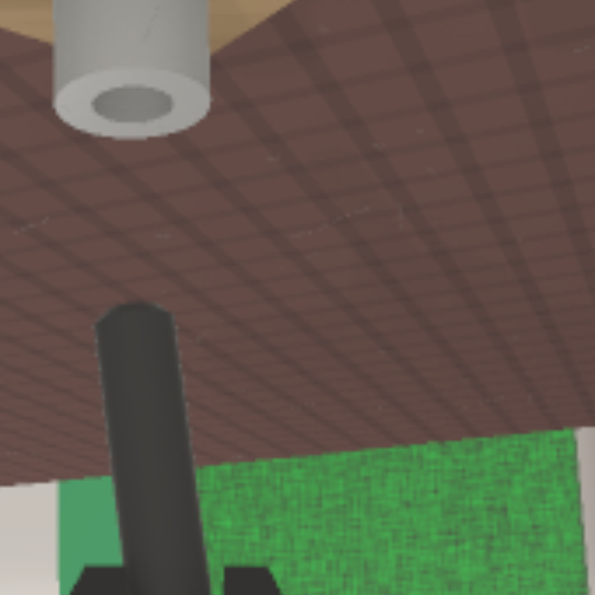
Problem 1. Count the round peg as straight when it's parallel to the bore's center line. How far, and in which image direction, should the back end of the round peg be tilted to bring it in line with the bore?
6° to the left

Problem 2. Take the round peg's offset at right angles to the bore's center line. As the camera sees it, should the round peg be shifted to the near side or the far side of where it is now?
the far side

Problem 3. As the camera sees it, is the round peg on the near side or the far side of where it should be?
the near side
